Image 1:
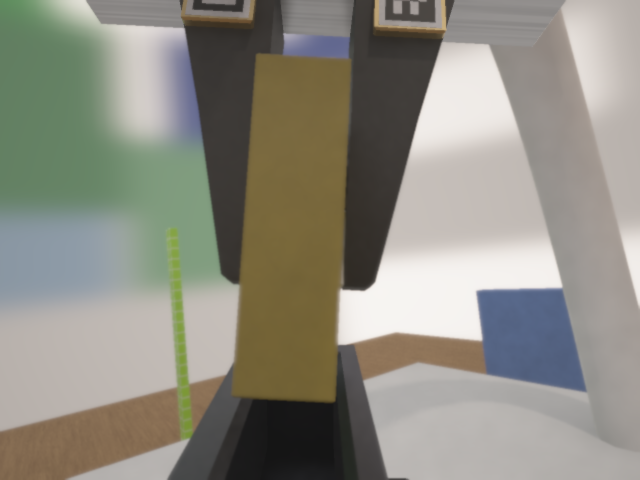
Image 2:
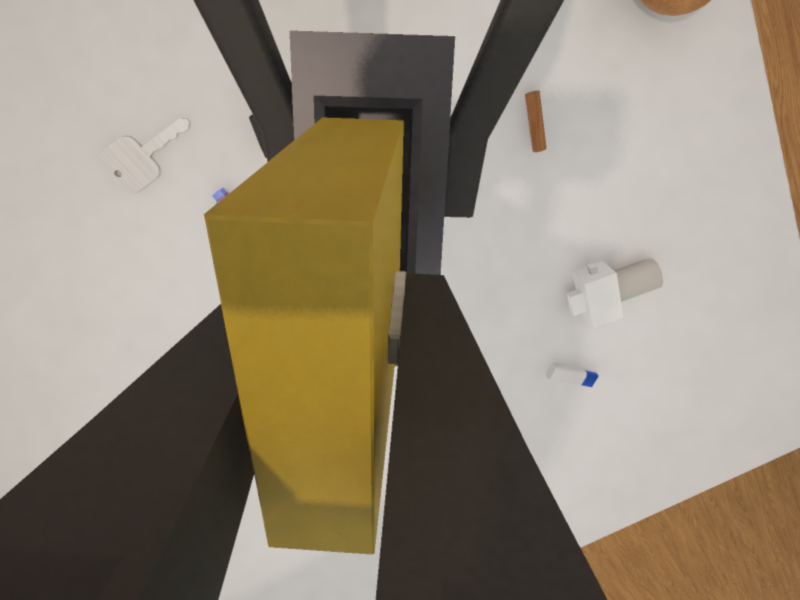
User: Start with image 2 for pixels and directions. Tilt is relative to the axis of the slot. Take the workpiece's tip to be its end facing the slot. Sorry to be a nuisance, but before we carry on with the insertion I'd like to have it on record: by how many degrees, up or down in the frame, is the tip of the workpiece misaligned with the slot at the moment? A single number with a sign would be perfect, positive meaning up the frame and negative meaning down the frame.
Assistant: +10°
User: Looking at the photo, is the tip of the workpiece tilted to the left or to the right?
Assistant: To the right.
